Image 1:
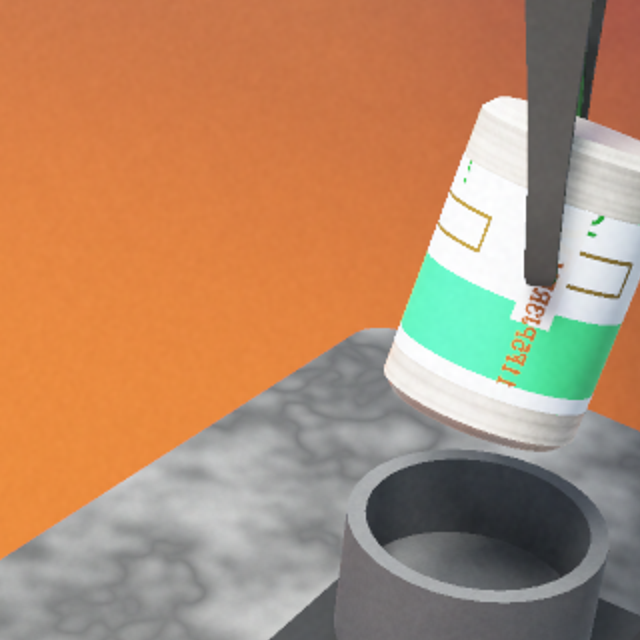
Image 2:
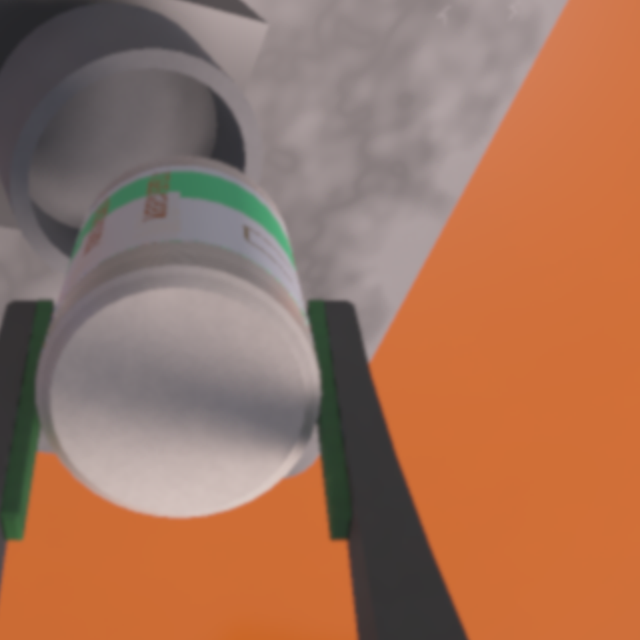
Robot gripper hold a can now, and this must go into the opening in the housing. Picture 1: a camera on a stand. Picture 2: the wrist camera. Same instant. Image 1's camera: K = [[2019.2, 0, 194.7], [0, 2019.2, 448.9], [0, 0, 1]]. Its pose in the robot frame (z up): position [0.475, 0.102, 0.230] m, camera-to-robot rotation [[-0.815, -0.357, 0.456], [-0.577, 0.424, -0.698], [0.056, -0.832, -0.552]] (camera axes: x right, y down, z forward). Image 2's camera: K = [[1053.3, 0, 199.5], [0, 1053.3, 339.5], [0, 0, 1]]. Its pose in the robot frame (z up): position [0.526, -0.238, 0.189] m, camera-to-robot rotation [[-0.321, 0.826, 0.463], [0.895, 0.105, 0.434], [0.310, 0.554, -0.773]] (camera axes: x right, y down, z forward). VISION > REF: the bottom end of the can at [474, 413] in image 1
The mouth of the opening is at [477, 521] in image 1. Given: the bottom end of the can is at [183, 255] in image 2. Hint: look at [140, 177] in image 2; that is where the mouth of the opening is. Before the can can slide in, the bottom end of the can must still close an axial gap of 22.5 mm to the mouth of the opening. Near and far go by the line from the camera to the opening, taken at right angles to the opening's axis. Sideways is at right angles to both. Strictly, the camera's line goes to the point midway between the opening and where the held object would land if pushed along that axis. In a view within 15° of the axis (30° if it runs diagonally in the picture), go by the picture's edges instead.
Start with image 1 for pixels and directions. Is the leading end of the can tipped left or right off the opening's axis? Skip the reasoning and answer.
Left

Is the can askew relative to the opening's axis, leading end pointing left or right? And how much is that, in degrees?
Left, 12 degrees

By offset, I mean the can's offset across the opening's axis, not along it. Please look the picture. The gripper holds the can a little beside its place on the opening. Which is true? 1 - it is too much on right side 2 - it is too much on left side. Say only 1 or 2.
2

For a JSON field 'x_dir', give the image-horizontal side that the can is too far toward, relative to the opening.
left

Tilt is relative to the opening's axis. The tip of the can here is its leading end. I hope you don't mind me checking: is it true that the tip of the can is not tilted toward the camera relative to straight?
No
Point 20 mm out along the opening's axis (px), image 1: [493, 426]
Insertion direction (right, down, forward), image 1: [-0.06, 0.83, 0.55]
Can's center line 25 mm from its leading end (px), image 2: [181, 317]
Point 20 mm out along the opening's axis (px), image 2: [173, 230]
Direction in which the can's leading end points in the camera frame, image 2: [0.00, -0.42, 0.91]
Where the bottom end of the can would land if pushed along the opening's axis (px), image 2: [146, 193]
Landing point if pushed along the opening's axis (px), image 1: [457, 520]

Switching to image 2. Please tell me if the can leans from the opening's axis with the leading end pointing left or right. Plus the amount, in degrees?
Right, 11 degrees

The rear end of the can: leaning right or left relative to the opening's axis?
Left
